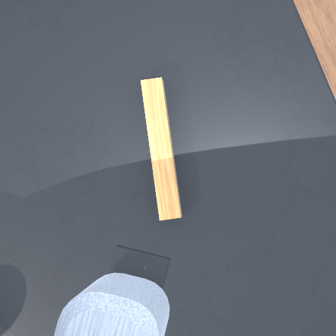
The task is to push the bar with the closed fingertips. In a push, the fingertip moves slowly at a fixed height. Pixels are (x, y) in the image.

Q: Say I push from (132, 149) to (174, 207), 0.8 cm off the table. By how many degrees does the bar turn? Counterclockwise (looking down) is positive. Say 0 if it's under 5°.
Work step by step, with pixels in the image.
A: In the image, it goes mostly down.
The center of mass is at (161, 148).
The push's line passes left of the center of mass.
Pushing down, left of the center of mass, turns it counterclockwise.
Answer: 15
